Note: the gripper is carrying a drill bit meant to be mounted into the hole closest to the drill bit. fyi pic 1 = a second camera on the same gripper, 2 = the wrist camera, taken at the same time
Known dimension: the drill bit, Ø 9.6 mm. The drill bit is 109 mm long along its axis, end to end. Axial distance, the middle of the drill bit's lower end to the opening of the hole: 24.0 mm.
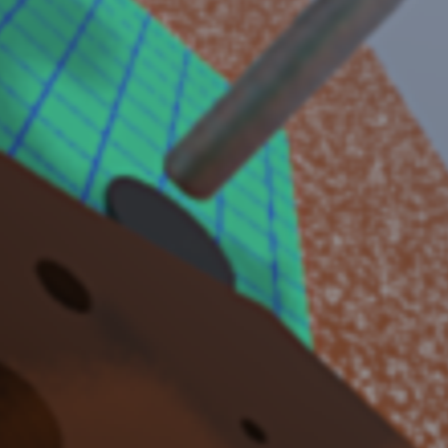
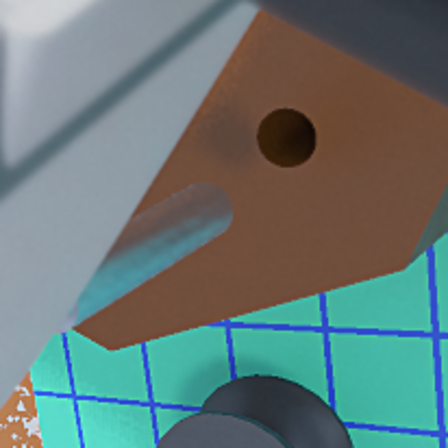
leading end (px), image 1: (182, 182)
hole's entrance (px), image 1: (63, 285)
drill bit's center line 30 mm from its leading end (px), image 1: (317, 43)
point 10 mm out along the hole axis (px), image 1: (103, 244)
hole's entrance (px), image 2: (286, 138)
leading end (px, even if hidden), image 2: (208, 208)
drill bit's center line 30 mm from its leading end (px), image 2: (114, 264)
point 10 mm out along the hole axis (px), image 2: (261, 153)
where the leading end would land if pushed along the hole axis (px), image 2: (271, 168)
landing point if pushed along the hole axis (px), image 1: (85, 283)
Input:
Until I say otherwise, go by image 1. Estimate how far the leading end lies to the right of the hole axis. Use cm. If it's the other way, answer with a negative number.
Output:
0.21
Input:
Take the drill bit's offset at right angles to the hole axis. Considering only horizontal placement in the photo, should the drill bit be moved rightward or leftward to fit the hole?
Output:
It should be moved leftward.
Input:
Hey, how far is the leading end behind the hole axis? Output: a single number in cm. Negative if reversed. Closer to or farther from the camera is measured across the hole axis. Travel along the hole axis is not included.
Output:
0.59
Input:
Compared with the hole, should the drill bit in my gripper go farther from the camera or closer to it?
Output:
It should go closer to the camera.
